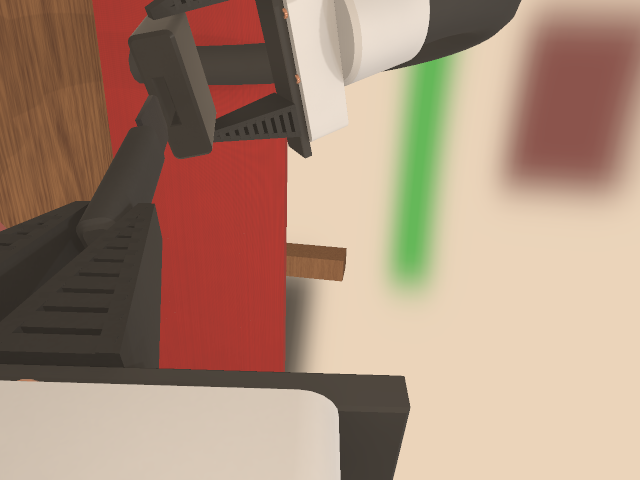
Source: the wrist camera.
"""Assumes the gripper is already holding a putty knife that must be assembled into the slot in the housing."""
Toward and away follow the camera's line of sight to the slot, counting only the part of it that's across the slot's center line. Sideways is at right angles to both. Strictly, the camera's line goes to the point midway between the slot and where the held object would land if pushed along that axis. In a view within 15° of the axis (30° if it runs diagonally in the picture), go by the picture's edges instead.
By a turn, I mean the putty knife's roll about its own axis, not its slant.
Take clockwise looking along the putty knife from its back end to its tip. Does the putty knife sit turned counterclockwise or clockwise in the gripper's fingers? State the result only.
counterclockwise
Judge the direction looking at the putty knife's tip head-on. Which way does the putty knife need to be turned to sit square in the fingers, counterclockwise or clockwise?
counterclockwise
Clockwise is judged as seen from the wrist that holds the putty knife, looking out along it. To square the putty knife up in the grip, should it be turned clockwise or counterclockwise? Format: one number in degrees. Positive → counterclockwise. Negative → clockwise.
-8
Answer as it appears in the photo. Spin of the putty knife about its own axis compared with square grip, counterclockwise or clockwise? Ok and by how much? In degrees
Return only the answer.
8 deg counterclockwise
